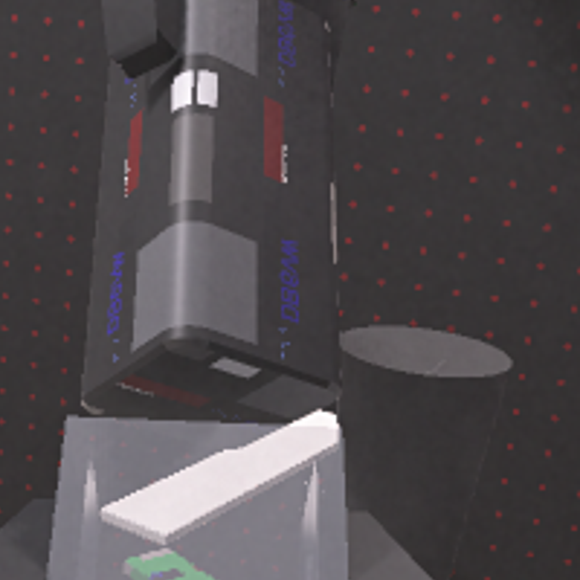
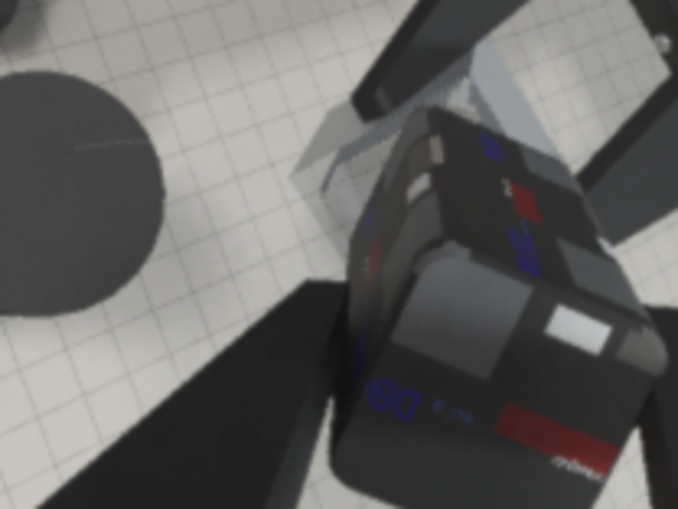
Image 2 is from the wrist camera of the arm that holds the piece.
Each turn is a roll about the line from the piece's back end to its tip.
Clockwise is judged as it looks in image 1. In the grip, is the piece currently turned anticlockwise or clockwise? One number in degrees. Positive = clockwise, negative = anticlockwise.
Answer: -21.7
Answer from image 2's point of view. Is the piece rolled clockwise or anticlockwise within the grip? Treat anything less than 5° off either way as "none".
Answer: Clockwise
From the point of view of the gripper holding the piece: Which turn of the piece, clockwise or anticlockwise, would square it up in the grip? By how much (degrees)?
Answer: 21.7° anticlockwise
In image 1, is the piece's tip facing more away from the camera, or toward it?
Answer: Toward
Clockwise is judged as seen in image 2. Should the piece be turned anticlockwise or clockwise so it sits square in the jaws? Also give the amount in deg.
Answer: 21.7° anticlockwise
